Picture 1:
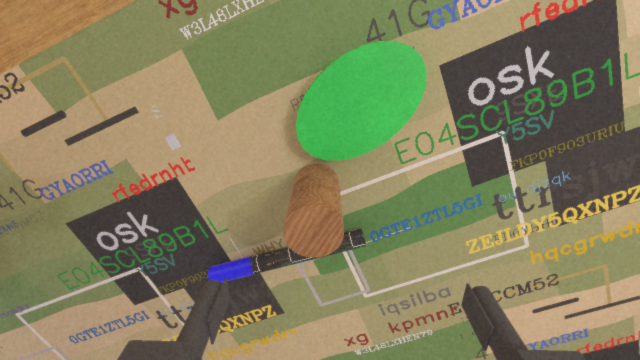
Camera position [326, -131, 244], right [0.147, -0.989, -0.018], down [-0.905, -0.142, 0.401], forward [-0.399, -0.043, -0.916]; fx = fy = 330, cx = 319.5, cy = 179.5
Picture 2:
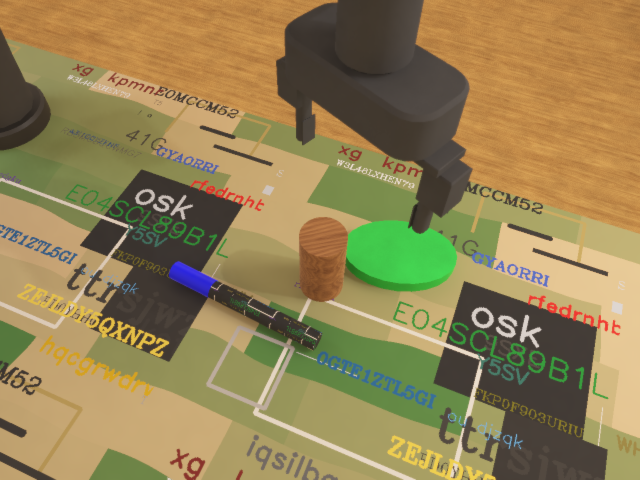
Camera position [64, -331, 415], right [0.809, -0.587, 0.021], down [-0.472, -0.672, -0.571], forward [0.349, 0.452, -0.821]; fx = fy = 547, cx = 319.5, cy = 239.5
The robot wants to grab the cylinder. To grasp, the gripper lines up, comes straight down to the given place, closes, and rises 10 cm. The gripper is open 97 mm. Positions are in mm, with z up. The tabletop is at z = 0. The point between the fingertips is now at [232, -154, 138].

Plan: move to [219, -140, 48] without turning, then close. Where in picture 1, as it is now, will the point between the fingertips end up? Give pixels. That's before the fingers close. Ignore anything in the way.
[314, 208]

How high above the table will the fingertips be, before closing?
48 mm

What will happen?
It's held firmly, and lifts cleanly.

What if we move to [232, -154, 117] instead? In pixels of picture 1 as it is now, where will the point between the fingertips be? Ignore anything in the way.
[343, 260]

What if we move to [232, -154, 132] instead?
[344, 282]

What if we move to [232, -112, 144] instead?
[240, 289]

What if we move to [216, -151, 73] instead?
[331, 235]

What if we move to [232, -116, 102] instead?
[268, 231]

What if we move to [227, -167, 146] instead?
[376, 319]
